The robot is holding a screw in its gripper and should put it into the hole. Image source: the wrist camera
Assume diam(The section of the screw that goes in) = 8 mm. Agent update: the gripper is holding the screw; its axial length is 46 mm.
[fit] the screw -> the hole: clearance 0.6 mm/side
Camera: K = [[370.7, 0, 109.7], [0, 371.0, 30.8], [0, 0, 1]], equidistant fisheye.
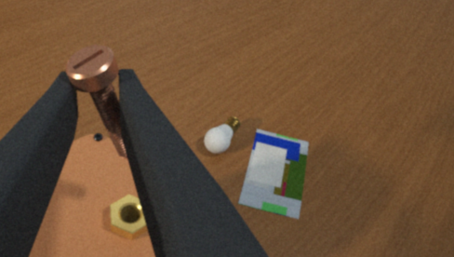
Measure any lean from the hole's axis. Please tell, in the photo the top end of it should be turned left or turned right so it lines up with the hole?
right
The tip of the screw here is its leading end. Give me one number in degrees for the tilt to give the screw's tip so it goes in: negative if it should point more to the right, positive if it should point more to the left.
+15°
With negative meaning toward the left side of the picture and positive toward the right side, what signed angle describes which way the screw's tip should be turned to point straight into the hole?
-15°
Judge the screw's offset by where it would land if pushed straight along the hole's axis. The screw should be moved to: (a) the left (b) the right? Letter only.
b
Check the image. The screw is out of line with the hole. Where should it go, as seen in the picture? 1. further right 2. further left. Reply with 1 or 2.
1
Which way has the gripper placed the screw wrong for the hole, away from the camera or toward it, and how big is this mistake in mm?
Away from the camera, 8 mm.
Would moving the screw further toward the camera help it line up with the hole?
Yes
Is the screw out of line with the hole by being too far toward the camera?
No
